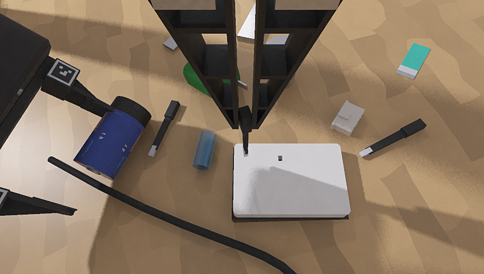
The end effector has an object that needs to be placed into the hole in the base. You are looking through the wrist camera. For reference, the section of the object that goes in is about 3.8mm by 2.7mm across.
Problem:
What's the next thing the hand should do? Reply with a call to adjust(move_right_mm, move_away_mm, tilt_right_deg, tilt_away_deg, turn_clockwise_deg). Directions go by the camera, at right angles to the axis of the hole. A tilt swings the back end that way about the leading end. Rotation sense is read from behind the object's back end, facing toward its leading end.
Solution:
adjust(24.9, 5.4, 0, 0, 19)
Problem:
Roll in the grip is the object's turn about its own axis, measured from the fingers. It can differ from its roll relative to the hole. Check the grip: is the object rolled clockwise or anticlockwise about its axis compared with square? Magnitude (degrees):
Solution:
Hard to tell from this view: probably between 6 degrees clockwise and 43 degrees anticlockwise. I'd look again from closer, or from another side.
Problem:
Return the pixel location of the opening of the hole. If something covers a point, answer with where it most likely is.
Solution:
(280, 158)
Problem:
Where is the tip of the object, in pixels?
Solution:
(245, 154)
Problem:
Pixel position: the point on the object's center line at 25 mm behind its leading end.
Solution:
(245, 137)
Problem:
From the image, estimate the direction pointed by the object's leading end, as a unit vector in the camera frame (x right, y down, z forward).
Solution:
[0.00, 0.45, 0.89]
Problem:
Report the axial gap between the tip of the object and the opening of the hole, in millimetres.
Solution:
10.6
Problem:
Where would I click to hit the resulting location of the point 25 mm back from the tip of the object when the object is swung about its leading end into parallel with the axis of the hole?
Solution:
(245, 137)
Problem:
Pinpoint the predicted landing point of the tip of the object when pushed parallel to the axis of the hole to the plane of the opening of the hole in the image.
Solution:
(245, 160)
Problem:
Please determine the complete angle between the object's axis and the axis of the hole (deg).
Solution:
0
